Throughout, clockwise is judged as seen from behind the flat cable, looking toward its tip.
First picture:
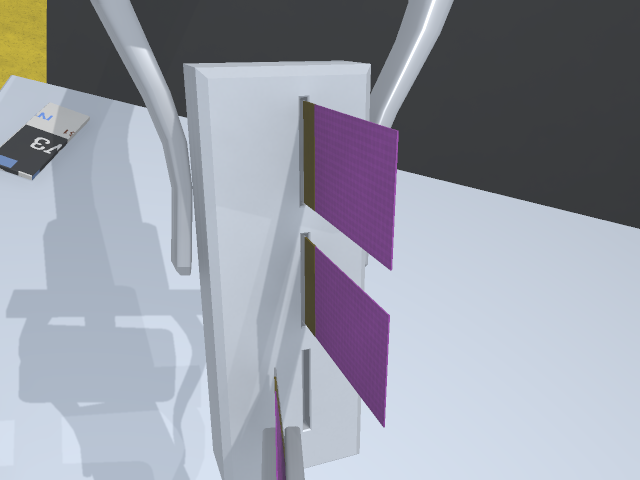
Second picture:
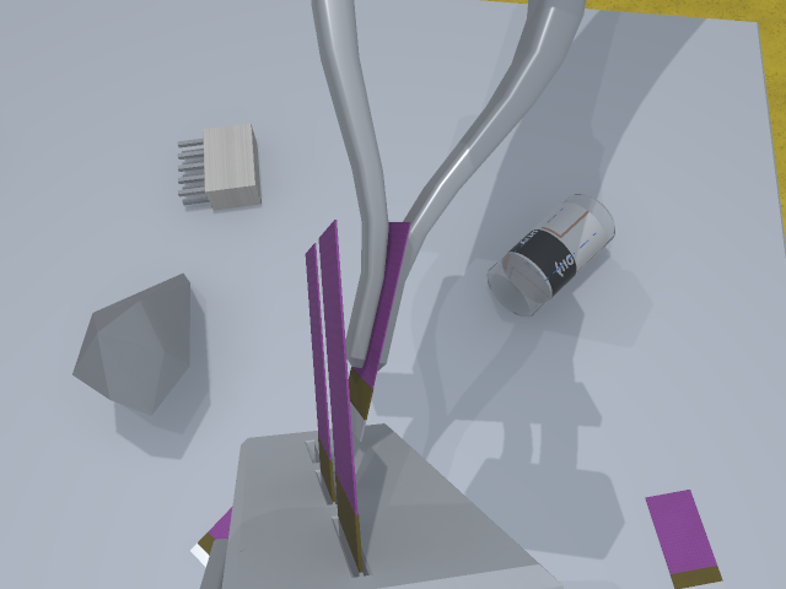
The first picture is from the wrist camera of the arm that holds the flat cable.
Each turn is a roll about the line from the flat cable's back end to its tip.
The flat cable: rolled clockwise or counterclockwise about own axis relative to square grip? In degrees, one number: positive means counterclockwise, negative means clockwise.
4
